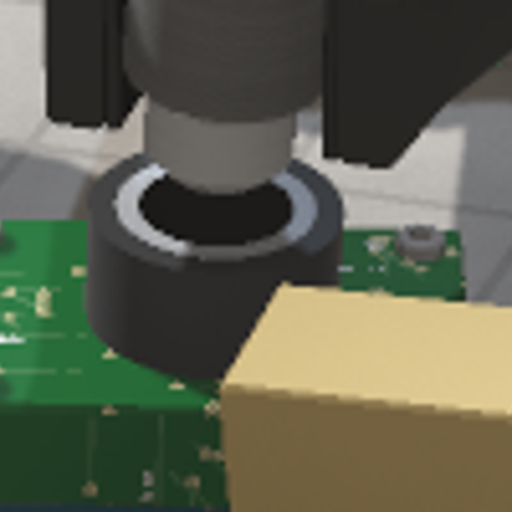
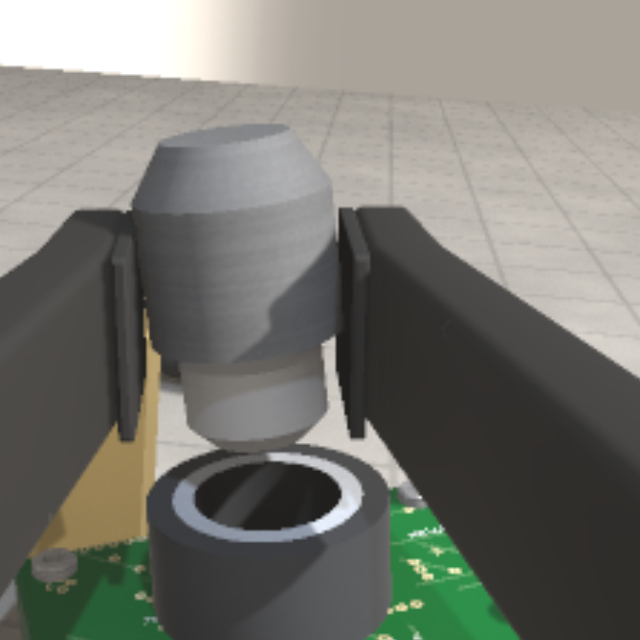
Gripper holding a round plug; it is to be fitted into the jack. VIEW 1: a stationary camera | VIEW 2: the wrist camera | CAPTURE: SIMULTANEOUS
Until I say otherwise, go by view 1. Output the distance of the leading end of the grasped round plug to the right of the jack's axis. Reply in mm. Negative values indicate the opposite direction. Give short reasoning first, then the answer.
Tip at (216, 164), jack at (216, 206)
Gap along the axis ≈ 7.6 mm
Pushed straight in, it lands at (214, 218)
Its miss has a component of 1.5 px to the left
Scale that way ≈ 8.1 px/mm
Offset = 1.5 / 8.1 = 0.2 mm
=> -0.2
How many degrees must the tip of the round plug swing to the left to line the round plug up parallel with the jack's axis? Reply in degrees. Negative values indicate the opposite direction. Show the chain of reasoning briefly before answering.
Tip at (216, 164)
20 mm back along its center line: (230, 22)
If it were straight, that would be at (221, 16)
The difference has a component of 8.4 px to the right
At about 8.34 px/mm, that's 8.4 / 8.34 = 1.0 mm
Its tail end leans asin(1.0 / 20) = 3° that way, so its tip points to the left
=> -3
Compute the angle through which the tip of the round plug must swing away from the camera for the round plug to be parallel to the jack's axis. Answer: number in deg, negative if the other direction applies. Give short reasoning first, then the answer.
If it were straight, the round plug would be seen about 60° from end-on
It's seen about 57° from end-on
Its tail end leans 60 - 57 = 3° nearer to the camera, so its tip points further from the camera
=> -3
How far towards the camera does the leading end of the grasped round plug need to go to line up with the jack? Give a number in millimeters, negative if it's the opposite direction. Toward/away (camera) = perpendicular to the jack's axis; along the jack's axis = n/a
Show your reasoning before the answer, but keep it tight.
View 1: tip at (216, 164), jack at (216, 206)
View 2: tip at (259, 432), jack at (267, 494)
Let g be the gap along the axis, d the offset away from view 1's camera, and s the offset to the right in view 1
s ≈ -0.2 mm
In view 1 it looks 5.1 mm out along the axis: 0.87 g + 0.5 d = 5.1
In view 2 it looks 8.0 mm out along the axis: 0.89 g - 0.44 d - 0.12 s = 8.0
Solving: g = 7.5 mm, d = -2.9 mm
=> -2.9
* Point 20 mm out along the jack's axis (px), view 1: (221, 61)
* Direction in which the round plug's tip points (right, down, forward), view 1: [-0.08, 0.72, 0.69]
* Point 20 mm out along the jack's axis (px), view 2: (260, 350)
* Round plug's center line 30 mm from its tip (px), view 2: (232, 208)
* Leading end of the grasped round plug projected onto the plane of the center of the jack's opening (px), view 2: (262, 484)
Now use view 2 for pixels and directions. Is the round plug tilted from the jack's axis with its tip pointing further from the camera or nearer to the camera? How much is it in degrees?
Nearer, 3 deg
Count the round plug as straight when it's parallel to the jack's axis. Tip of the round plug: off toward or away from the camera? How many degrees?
Toward, 3°
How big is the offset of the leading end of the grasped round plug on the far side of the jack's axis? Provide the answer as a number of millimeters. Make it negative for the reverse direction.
2.9
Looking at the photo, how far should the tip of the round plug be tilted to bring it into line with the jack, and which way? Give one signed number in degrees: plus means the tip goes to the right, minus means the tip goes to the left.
-4°
